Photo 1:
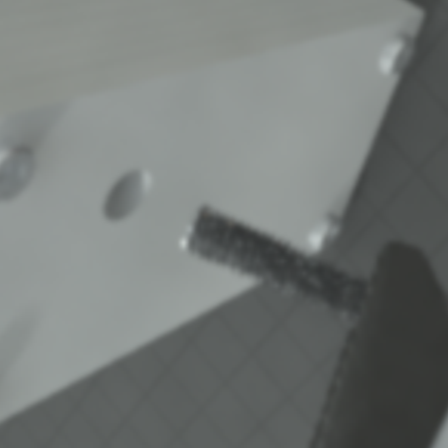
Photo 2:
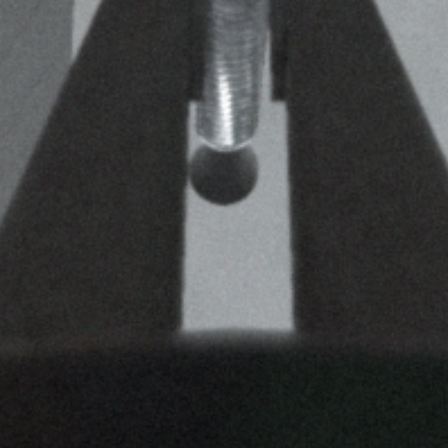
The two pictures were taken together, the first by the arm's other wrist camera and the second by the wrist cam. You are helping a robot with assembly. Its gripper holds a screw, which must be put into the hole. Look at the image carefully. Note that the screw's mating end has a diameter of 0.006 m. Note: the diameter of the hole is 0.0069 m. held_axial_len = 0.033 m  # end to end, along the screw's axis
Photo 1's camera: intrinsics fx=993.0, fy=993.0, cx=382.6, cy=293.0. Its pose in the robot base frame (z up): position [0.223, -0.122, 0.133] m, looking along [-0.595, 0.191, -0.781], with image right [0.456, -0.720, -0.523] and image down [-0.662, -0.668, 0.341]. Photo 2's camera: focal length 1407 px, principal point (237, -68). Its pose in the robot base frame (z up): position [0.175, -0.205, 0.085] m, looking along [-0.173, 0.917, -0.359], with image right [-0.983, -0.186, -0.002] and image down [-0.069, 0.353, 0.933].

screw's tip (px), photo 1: (192, 227)
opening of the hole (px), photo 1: (127, 195)
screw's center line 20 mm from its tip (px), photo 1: (357, 299)
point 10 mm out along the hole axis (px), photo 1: (192, 244)
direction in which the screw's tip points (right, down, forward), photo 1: [-0.92, -0.40, -0.03]
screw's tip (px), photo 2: (226, 125)
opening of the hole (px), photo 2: (223, 169)
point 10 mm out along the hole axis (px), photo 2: (227, 147)
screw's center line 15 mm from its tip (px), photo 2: (232, 22)
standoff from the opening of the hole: 7.8 mm
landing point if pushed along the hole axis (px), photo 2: (223, 144)
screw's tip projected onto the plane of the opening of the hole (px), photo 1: (142, 189)
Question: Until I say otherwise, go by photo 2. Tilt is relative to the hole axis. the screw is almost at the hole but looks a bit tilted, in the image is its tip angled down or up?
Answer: its tip is angled down.
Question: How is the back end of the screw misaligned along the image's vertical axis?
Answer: Tilted up
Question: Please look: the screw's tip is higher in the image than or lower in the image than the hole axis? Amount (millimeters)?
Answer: higher, 2.5 mm
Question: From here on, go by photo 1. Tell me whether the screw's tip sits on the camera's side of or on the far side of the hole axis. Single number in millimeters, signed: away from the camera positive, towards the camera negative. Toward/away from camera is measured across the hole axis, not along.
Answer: 1.9
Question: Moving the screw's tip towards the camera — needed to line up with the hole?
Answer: yes
